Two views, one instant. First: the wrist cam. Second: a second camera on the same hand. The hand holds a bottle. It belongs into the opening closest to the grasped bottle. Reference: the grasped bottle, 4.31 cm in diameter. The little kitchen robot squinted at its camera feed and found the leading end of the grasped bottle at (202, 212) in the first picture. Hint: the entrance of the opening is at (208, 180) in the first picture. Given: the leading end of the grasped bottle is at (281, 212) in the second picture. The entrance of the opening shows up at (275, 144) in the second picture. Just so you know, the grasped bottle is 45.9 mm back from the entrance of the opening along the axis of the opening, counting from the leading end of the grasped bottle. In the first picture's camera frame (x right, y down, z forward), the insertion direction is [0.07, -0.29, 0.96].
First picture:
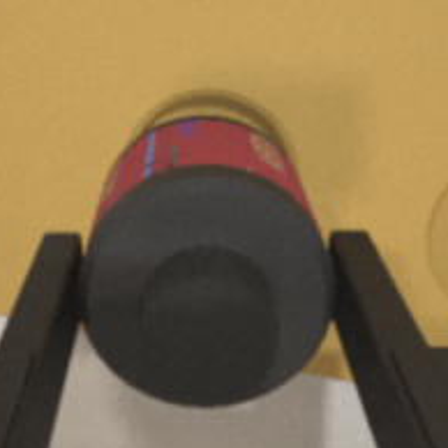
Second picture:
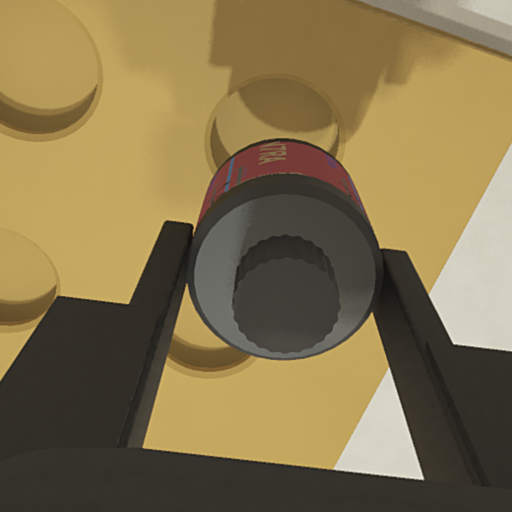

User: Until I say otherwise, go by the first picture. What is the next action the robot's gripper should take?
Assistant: Tilt the bottle's tail end 3 degrees left and 6 degrees toward the top of the picture, pivoting on its leading end. Move the bottle 0.0027 m toward the bottom of the picture. Then guide it straight in.
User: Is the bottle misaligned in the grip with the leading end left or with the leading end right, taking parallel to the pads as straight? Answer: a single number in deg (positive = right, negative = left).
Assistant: 0
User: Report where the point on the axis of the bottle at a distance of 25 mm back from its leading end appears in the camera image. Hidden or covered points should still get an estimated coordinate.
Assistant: (204, 260)
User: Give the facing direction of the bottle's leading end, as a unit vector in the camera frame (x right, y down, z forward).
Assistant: [0.01, -0.39, 0.92]
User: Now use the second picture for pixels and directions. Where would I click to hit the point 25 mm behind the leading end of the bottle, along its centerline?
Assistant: (283, 247)
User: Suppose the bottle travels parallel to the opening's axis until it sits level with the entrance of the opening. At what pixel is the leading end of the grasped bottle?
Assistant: (273, 152)
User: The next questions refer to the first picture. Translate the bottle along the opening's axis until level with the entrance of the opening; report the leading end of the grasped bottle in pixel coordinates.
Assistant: (209, 170)
